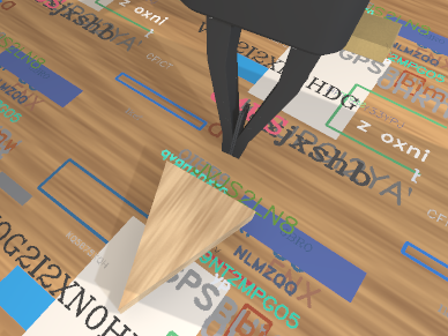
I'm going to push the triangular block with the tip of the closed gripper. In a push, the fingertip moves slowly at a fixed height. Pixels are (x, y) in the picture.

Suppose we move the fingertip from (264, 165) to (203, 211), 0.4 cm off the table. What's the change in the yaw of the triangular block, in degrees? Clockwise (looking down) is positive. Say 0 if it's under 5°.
0
